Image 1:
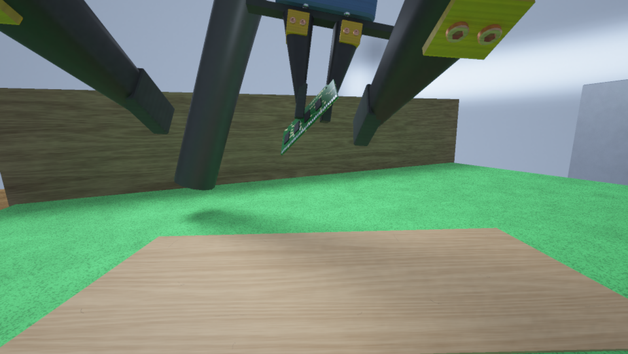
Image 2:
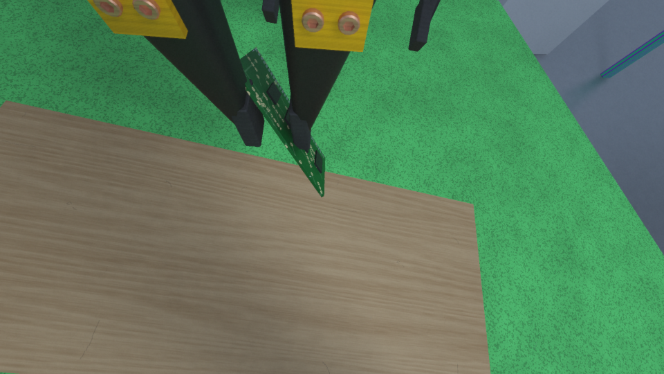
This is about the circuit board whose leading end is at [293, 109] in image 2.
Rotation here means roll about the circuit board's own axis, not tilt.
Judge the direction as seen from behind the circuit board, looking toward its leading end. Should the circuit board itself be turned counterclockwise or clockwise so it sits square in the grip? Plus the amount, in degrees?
Clockwise, 32 deg
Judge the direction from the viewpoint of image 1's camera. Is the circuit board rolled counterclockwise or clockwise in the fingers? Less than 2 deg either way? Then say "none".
Clockwise
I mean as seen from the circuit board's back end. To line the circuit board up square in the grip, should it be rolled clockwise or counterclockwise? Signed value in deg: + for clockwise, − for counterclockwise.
32
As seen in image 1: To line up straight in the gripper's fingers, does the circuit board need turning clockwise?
No
